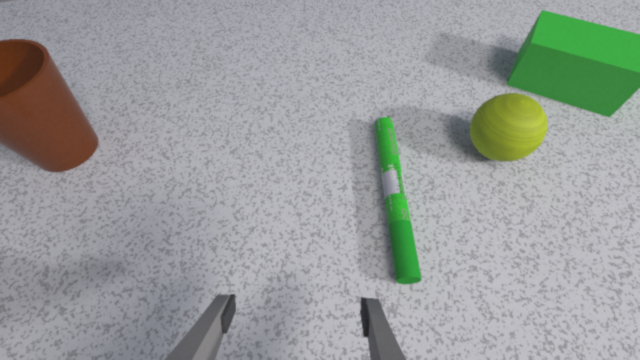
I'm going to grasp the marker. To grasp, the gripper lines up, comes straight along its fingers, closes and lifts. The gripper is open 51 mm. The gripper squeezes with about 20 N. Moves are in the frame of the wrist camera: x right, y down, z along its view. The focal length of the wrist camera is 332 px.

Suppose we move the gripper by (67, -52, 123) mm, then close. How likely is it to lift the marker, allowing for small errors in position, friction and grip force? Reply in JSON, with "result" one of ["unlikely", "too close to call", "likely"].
{"result": "likely"}

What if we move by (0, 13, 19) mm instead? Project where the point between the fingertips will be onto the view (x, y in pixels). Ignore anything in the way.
(300, 316)

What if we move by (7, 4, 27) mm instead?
(315, 291)
